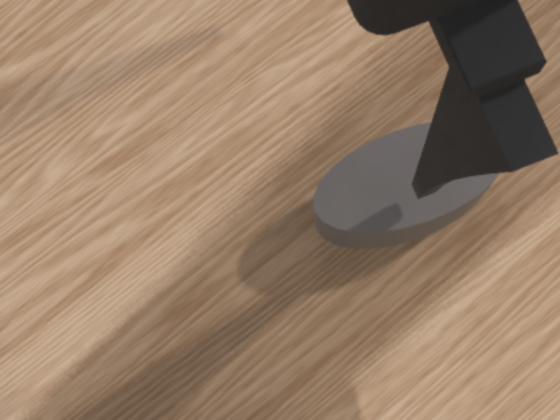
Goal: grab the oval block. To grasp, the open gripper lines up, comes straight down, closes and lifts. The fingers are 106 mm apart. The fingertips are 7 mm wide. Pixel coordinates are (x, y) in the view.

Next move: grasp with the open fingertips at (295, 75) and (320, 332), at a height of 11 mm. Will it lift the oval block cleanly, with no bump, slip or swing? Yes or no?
No
